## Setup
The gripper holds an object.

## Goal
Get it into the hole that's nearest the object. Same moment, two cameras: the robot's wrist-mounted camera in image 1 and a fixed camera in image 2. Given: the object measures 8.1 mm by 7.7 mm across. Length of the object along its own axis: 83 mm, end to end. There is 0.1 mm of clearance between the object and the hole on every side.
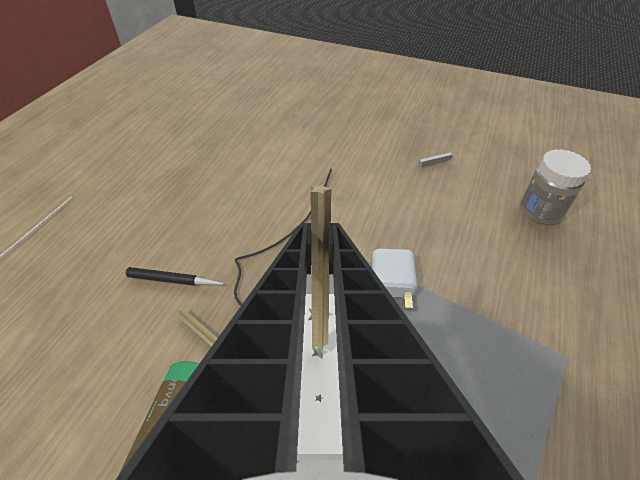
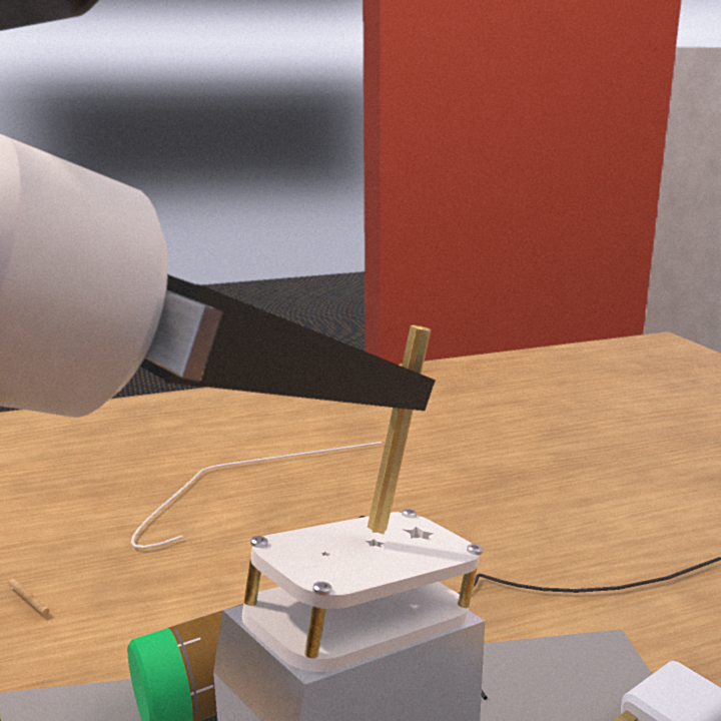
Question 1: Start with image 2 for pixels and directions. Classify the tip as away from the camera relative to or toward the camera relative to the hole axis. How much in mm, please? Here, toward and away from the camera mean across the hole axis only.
0.0 mm

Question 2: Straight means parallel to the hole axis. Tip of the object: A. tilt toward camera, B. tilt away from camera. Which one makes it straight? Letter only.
B

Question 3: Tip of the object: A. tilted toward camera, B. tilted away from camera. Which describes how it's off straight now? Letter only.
A

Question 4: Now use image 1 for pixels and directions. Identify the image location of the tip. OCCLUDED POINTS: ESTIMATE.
(319, 344)

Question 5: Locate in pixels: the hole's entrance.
(319, 352)

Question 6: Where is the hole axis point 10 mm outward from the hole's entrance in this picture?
(319, 337)

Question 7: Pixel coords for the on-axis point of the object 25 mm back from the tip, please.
(319, 305)

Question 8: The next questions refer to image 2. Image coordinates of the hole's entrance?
(374, 543)

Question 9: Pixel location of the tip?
(377, 530)

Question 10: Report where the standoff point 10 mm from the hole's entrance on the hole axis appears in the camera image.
(379, 519)

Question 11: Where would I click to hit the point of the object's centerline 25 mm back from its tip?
(390, 471)

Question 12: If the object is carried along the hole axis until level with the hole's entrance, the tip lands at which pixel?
(374, 543)

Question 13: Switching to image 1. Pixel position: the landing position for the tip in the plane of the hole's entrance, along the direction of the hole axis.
(319, 351)
